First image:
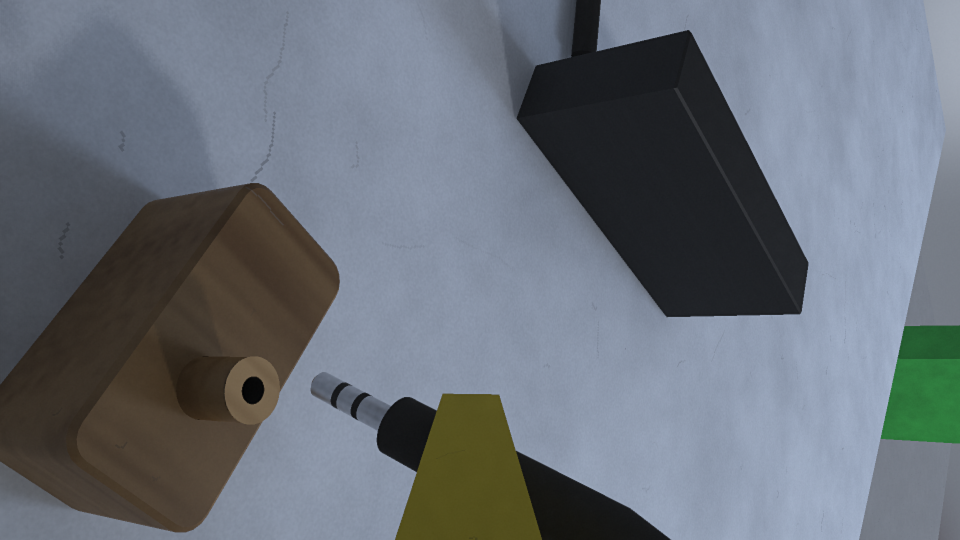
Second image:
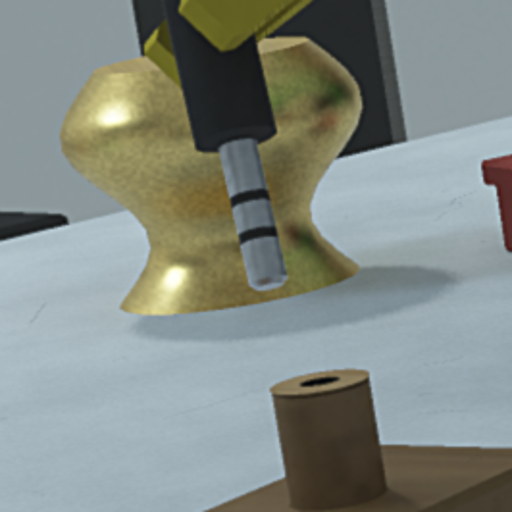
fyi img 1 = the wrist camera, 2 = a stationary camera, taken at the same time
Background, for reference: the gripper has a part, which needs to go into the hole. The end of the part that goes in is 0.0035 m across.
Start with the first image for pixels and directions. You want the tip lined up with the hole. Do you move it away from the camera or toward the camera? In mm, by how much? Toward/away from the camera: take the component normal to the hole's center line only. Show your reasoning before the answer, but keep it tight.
The first image: tip at (317, 382), hole at (252, 390)
The second image: tip at (269, 286), hole at (319, 382)
Let g be the gap along the axis, d the offset away from the first image's camera, and s the offset downward in the first image
s ≈ -1.3 mm
In the first image it looks 8.2 mm out along the axis: 0.62 g + 0.78 d + 0.01 s = 8.2
In the second image it looks 9.2 mm out along the axis: 0.98 g + 0.03 d + 0.19 s = 9.2
Solving: g = 9.5 mm, d = 2.9 mm
=> toward, 2.9 mm
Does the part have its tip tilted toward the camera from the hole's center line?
yes
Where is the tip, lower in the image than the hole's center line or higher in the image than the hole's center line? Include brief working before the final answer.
Tip at (317, 382), hole at (252, 390)
Gap along the axis ≈ 9.6 mm
Pushed straight in, it lands at (270, 381)
Its miss has a component of 10.0 px up in the image
Scale that way ≈ 7.39 px/mm
Offset = 10.0 / 7.39 = 1.4 mm
=> higher
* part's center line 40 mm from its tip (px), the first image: (578, 521)
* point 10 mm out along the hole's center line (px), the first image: (302, 392)
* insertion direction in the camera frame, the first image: [-0.80, 0.05, 0.60]
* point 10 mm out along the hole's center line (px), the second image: (302, 275)
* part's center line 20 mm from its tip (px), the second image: (222, 77)
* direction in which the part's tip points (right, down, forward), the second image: [0.24, 0.96, -0.17]
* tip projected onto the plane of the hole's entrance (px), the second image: (287, 389)
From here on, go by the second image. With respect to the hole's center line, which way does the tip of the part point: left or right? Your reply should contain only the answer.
right
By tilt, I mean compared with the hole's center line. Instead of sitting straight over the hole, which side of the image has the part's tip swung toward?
Right
